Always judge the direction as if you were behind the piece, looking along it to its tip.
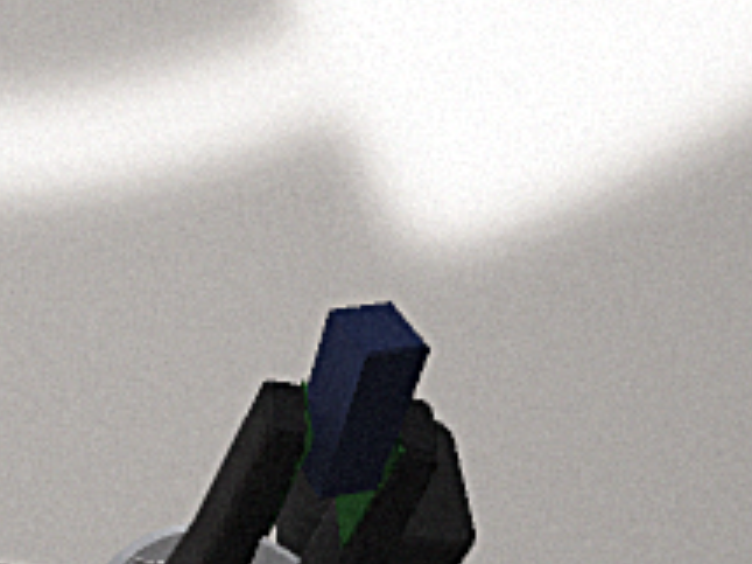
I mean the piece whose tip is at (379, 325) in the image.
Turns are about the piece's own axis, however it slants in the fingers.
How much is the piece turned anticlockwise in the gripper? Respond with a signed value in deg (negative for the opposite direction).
-20
